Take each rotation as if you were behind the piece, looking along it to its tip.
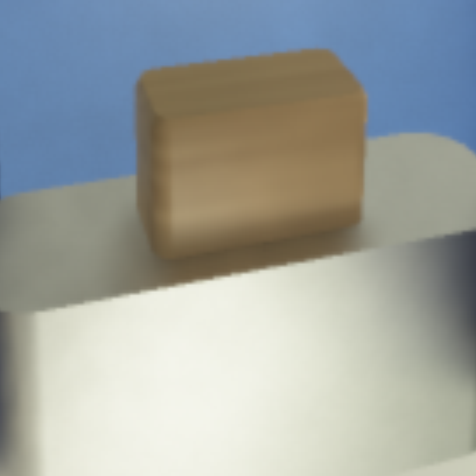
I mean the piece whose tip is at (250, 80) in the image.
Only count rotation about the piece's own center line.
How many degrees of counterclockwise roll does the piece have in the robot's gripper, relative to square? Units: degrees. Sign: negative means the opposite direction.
-17.9
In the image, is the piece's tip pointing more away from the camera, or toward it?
toward
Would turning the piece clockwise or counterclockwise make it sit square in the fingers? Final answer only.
counterclockwise
